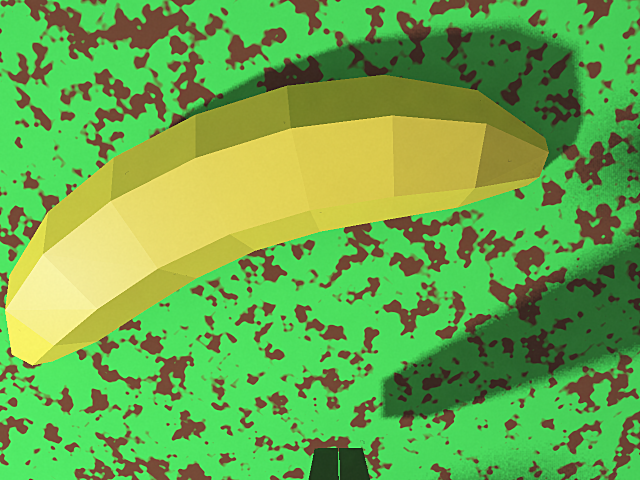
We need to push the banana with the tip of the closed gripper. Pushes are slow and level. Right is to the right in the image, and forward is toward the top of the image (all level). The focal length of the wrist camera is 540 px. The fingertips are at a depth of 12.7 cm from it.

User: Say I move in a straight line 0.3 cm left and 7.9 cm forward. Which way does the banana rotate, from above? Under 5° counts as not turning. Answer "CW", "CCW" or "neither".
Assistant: CCW
